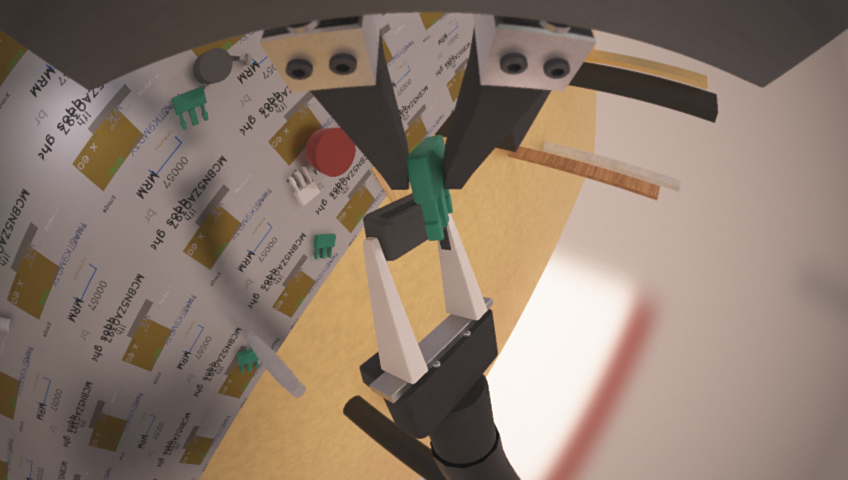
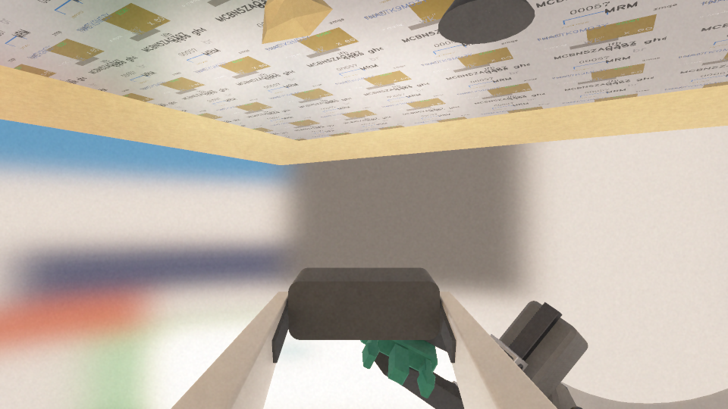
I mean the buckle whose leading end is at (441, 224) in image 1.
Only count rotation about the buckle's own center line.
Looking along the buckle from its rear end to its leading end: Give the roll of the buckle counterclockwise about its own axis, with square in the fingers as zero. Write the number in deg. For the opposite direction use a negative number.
-13
